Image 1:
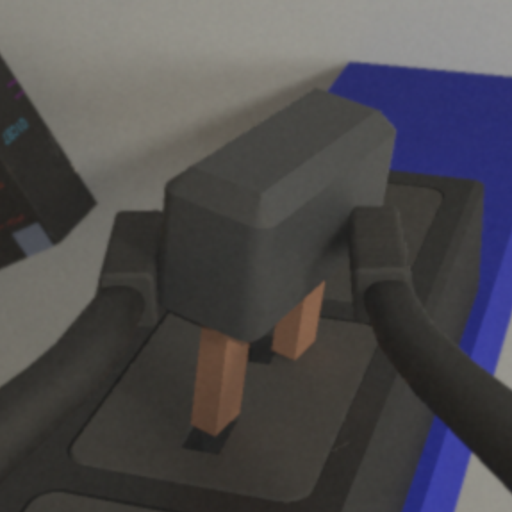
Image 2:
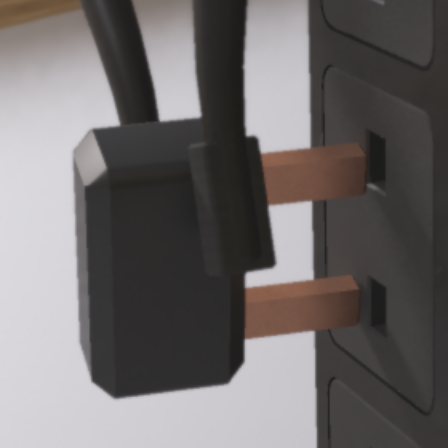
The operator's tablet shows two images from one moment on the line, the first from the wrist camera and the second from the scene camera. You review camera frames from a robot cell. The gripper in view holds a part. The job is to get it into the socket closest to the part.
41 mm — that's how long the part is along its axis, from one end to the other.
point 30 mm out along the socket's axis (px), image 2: [179, 268]
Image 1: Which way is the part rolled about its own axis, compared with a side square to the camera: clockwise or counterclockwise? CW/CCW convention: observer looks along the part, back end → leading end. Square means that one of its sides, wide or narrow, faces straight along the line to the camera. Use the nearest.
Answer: clockwise
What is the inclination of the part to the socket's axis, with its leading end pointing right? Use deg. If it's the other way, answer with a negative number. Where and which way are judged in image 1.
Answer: -8
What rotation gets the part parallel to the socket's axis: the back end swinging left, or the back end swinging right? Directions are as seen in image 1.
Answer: left
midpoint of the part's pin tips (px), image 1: [255, 382]
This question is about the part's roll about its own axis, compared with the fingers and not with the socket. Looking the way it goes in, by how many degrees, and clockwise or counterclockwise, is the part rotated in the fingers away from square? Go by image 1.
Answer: It's rotated 30° clockwise away from square.
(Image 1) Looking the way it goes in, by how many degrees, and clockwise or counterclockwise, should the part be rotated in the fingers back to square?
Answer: It should be rotated 30° counterclockwise back to square.
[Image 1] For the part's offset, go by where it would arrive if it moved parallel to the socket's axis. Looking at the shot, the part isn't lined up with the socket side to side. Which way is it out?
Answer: Right
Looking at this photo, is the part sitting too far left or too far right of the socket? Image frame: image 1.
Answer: It's sitting too far right.
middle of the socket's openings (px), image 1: [234, 387]
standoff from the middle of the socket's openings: 1.0 mm
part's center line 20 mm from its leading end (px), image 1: [272, 268]
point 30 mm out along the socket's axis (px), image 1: [224, 206]
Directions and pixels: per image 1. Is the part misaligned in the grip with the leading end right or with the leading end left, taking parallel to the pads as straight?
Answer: left
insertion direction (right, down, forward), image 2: [0.93, -0.15, 0.32]
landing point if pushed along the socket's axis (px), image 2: [366, 234]
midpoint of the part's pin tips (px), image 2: [360, 235]
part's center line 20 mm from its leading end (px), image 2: [225, 251]
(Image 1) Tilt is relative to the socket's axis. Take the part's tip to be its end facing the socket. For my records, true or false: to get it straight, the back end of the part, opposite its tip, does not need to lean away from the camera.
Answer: False
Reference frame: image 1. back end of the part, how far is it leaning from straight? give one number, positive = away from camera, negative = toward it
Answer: -3°
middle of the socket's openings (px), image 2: [376, 236]
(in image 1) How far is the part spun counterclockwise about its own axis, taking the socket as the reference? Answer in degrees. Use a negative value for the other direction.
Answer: -12
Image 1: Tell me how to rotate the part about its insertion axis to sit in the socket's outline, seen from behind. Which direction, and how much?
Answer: Counterclockwise, 12 degrees
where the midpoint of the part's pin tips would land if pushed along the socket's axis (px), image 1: [256, 388]
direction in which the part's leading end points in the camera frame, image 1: [-0.14, 0.85, 0.50]
